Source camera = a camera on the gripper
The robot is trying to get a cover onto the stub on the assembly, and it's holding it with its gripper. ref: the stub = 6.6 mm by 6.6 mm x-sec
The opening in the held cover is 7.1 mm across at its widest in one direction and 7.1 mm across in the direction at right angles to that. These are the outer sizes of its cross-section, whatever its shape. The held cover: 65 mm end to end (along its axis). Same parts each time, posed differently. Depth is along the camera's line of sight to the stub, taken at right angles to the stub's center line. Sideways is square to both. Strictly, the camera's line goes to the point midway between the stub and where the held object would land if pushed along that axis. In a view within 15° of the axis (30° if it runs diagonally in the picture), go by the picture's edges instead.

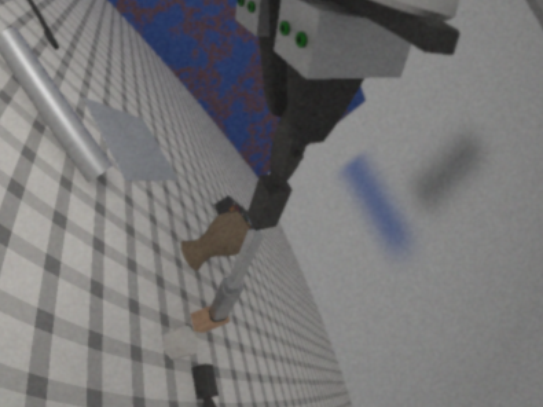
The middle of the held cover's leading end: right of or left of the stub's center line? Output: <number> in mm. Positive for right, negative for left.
0.0

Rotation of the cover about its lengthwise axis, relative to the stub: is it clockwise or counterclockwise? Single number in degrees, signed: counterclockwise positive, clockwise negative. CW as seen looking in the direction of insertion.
0.0
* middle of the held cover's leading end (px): [261, 219]
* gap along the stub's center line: 10.3 mm

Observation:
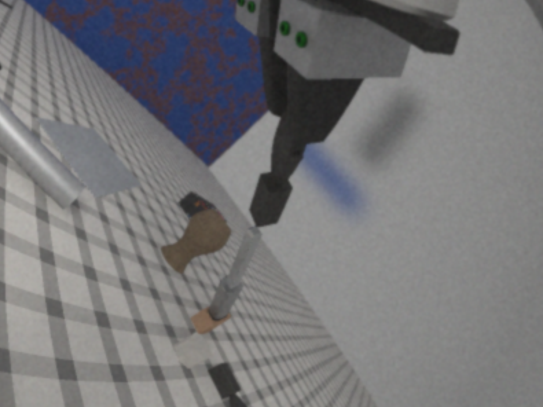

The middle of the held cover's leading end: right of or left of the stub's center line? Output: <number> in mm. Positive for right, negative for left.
1.2

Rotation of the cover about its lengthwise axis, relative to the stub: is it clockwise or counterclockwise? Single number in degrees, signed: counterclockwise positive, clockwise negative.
-14.1
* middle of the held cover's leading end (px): [263, 216]
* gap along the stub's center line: 10.5 mm

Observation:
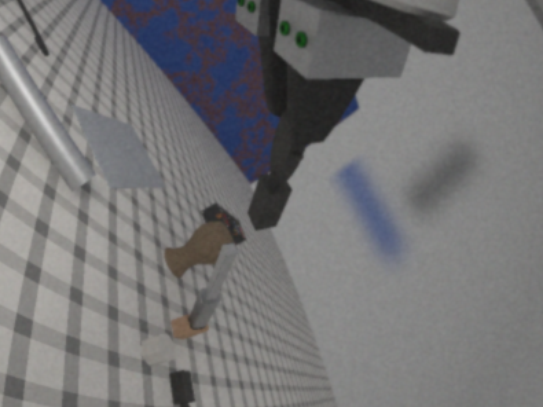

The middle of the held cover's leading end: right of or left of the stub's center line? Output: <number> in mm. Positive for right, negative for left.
8.8

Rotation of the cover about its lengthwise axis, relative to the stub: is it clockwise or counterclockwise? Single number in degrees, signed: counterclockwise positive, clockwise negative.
0.0
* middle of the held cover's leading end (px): [261, 219]
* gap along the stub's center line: 19.8 mm

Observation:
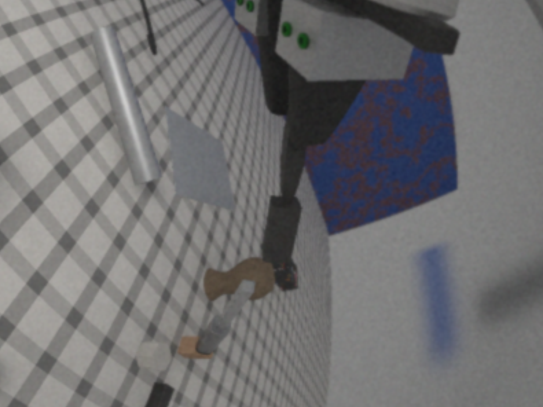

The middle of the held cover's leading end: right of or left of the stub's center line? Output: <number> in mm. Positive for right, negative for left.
3.0

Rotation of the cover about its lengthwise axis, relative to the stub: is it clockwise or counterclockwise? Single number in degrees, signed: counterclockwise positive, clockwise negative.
0.9
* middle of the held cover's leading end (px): [275, 255]
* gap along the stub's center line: 32.8 mm

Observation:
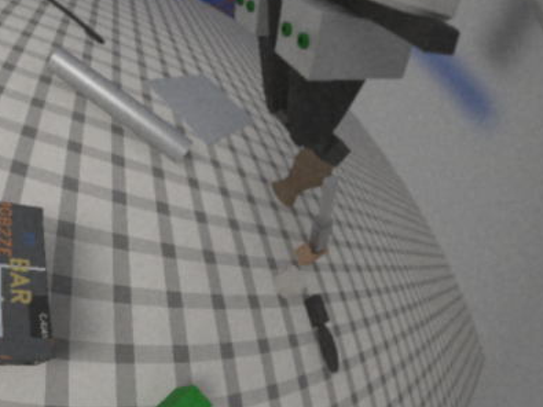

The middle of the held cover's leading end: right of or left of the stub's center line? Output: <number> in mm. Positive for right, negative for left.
0.9

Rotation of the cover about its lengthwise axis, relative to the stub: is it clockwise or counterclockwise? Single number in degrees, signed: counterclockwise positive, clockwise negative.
8.9
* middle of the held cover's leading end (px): [336, 151]
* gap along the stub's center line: 22.0 mm

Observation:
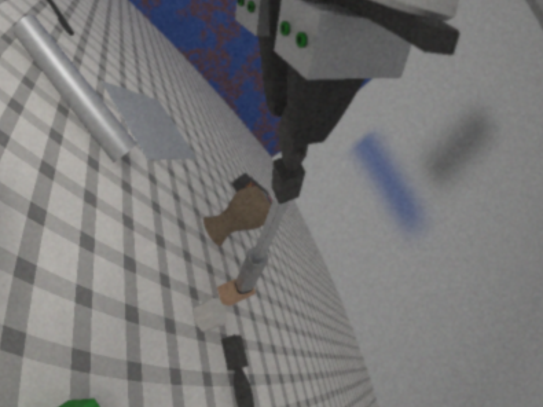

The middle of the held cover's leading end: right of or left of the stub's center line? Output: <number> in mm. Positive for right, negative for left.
0.1

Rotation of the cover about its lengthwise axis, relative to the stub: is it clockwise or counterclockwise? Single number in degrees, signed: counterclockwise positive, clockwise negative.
0.0
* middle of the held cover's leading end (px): [285, 191]
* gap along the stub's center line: 6.7 mm

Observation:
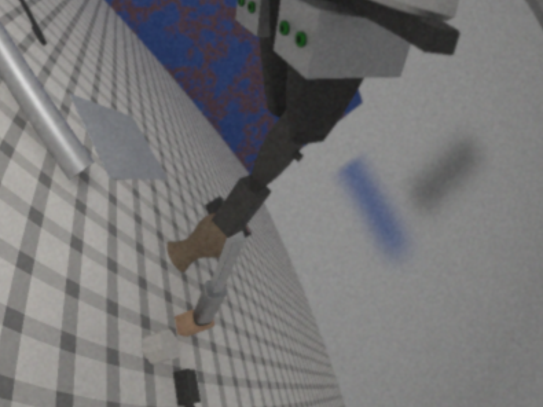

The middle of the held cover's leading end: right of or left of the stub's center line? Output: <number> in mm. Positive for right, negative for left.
-6.0

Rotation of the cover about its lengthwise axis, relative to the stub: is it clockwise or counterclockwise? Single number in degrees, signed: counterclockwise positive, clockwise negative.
27.4
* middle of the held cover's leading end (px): [226, 225]
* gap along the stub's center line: 8.1 mm

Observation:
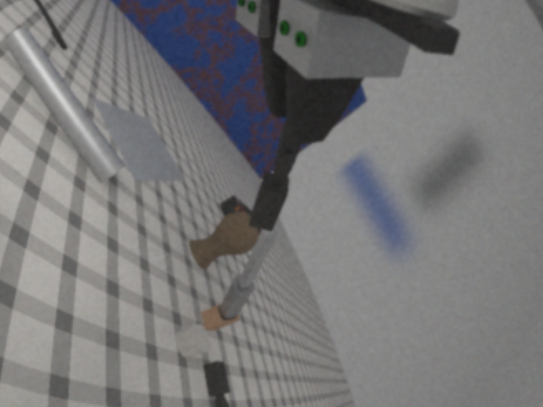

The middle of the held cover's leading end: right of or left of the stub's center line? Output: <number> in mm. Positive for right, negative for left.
-6.1

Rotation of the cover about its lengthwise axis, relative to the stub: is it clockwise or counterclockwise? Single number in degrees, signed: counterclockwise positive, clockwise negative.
-31.0
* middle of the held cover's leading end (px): [262, 219]
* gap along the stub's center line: 12.0 mm
